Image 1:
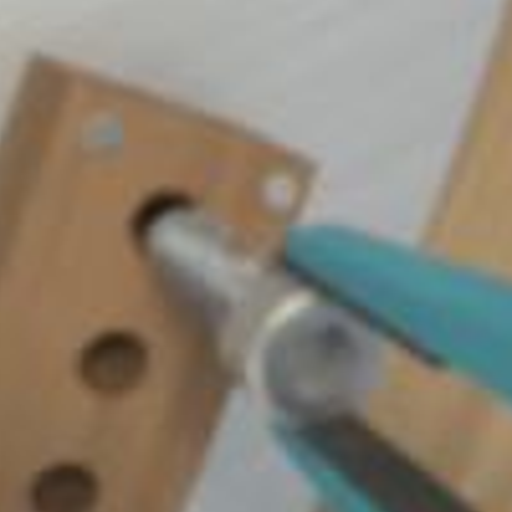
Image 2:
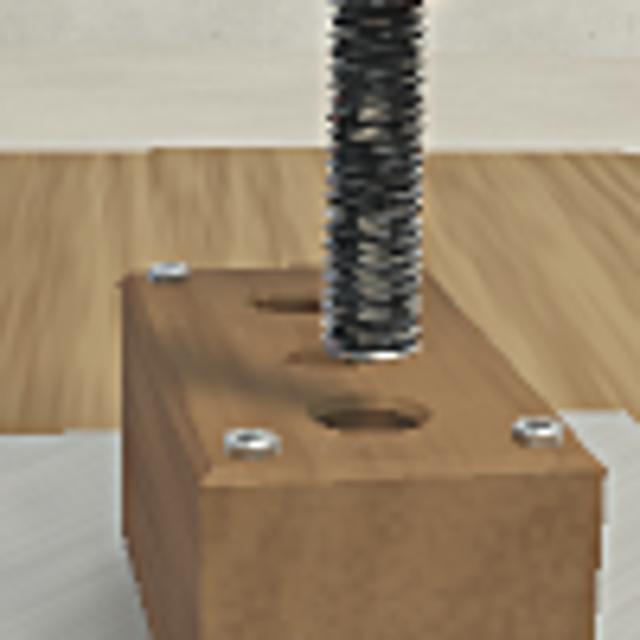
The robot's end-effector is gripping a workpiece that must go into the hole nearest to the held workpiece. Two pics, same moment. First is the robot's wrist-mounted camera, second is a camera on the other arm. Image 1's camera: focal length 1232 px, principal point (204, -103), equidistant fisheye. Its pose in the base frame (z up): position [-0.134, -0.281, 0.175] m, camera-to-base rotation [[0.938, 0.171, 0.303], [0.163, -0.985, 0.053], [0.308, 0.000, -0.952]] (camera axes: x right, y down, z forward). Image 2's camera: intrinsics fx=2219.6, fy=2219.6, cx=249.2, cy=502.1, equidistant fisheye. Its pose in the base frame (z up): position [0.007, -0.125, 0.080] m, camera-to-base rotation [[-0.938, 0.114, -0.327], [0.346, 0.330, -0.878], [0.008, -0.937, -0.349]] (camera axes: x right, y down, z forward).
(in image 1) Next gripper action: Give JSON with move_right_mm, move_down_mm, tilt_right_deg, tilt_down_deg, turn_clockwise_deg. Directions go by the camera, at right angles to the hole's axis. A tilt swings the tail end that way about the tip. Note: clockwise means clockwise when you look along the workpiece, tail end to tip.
{"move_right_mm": -0.1, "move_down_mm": 0.0, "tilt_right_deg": 0, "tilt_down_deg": 0, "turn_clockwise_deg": 0}
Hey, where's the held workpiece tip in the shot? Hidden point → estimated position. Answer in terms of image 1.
(183, 242)
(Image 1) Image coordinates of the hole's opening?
(168, 229)
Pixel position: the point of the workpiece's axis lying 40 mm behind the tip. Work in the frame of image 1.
(291, 336)
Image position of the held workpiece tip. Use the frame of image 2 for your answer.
(369, 349)
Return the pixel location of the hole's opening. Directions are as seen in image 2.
(369, 413)
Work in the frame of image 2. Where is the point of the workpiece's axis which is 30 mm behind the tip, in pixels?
(377, 51)
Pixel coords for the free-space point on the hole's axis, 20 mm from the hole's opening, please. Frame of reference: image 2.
(374, 219)
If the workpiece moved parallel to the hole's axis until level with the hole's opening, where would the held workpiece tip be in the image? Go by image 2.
(368, 413)
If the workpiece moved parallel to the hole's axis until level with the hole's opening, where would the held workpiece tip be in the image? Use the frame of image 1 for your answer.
(169, 229)
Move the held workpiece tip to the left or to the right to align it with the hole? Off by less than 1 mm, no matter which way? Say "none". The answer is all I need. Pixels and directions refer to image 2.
none
